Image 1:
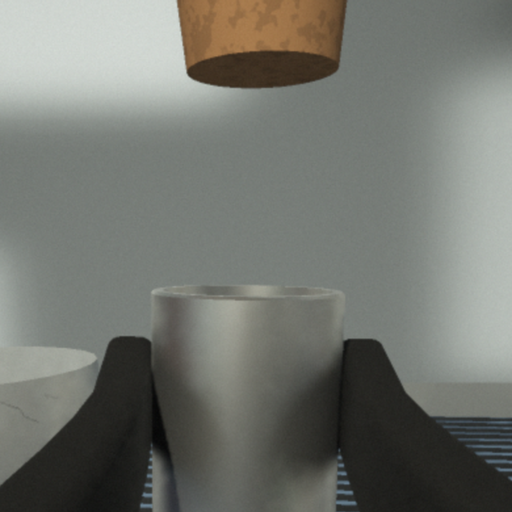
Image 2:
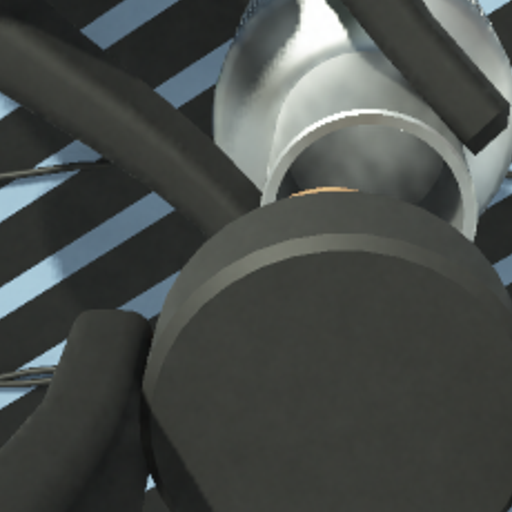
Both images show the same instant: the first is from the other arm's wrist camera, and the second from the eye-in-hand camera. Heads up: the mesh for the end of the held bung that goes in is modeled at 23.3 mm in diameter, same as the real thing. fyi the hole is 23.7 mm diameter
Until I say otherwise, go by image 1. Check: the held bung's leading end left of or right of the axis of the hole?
Right
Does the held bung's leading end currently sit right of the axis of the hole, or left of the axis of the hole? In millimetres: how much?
Right, 1.4 mm
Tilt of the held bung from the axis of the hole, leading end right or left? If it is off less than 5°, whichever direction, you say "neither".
neither
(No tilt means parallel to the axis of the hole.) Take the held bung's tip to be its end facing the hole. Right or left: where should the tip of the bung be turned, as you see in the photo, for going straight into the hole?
left
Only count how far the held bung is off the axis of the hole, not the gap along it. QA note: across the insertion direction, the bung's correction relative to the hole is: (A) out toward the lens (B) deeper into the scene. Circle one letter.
B
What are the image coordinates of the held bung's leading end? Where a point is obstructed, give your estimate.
(262, 71)
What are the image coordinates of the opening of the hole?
(247, 290)
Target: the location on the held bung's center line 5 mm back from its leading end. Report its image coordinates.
(261, 29)
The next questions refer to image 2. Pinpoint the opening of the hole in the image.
(368, 218)
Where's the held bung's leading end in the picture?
(330, 276)
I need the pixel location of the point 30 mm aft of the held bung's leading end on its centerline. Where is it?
(339, 405)
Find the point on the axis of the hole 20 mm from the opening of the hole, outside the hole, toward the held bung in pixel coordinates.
(370, 276)
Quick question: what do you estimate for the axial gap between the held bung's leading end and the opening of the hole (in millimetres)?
27.9 mm
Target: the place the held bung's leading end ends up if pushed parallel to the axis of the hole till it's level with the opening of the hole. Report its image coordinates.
(333, 195)
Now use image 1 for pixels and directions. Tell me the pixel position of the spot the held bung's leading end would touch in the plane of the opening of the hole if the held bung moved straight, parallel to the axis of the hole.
(257, 292)
